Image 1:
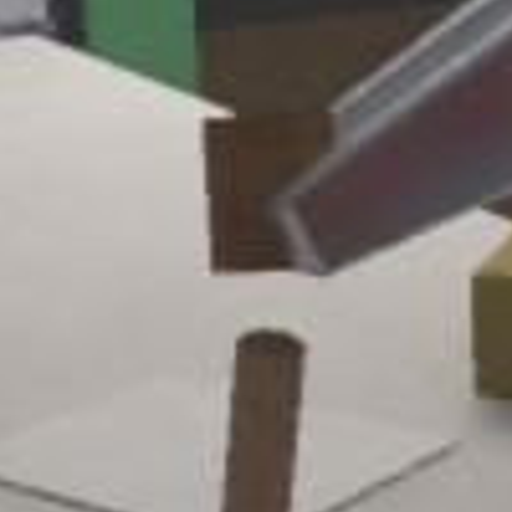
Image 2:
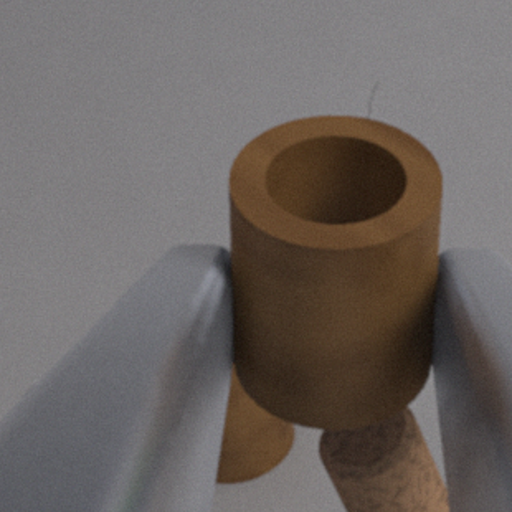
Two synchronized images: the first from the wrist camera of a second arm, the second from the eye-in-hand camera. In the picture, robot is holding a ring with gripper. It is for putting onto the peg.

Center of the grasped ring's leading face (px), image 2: (333, 358)
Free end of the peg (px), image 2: (364, 431)
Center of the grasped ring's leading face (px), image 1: (277, 268)
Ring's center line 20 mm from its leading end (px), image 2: (335, 185)
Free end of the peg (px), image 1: (271, 339)
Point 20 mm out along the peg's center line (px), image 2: (296, 286)
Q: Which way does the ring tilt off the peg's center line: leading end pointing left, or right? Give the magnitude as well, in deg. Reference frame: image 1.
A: Right, 9 deg
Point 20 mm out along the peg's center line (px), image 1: (284, 200)
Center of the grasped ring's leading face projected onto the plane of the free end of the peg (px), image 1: (270, 339)
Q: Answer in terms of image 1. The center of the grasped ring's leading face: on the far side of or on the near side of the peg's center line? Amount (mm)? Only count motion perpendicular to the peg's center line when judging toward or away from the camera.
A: 0 mm
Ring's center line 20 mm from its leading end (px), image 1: (267, 120)
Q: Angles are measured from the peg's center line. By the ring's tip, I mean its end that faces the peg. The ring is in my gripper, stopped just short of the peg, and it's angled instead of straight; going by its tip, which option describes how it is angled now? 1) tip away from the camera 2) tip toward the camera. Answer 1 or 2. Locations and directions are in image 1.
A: 2
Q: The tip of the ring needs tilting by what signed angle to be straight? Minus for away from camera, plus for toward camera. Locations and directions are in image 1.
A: -16°
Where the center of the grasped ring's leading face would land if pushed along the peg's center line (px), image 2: (366, 430)
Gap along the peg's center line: 10 mm
